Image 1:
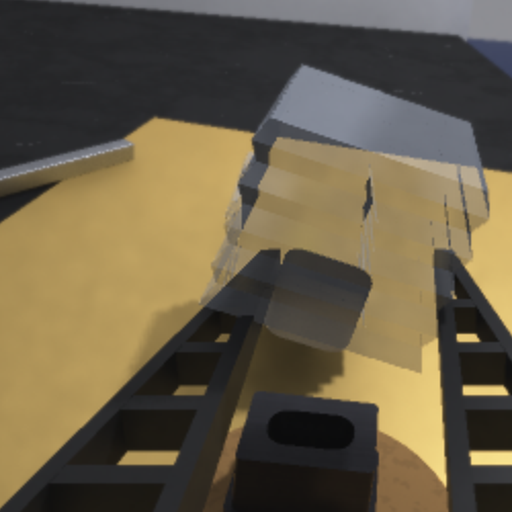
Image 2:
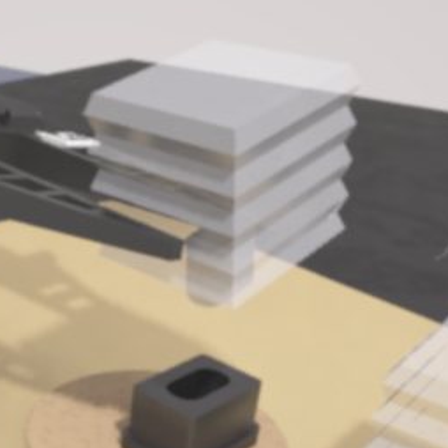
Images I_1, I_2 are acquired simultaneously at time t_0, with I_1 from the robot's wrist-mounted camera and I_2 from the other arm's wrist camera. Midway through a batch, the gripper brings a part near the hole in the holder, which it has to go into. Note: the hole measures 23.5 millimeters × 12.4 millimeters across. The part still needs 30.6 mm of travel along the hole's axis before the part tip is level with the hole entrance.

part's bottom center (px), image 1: [306, 329]
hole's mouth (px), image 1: [311, 429]
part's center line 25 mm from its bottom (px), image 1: [337, 247]
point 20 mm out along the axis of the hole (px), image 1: [318, 366]
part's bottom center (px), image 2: [220, 287]
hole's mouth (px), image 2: [198, 383]
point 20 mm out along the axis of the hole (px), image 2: [207, 324]
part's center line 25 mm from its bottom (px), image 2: [220, 209]
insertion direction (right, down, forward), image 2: [-0.07, 0.86, 0.50]
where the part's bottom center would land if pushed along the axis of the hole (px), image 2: [206, 379]
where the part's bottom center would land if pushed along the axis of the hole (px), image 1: [296, 428]
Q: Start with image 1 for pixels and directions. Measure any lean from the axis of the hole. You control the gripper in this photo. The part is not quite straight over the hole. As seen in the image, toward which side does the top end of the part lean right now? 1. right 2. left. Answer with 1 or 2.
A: 1
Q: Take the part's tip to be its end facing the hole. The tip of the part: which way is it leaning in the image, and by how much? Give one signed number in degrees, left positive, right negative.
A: 12.6°
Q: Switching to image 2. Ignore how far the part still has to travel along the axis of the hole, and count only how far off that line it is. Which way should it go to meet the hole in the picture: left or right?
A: Left
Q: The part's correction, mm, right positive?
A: -2.2 mm
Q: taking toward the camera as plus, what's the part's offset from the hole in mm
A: -3.4 mm
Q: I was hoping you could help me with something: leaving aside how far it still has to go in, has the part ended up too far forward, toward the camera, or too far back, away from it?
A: back
